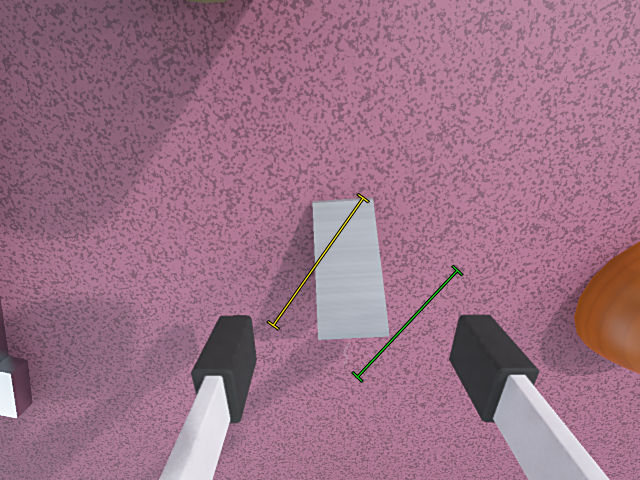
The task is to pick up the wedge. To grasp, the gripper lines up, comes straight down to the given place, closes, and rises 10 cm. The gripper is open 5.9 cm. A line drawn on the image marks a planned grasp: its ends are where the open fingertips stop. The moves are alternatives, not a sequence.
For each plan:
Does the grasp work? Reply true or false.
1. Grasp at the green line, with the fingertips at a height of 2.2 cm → false
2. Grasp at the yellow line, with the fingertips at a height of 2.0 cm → false
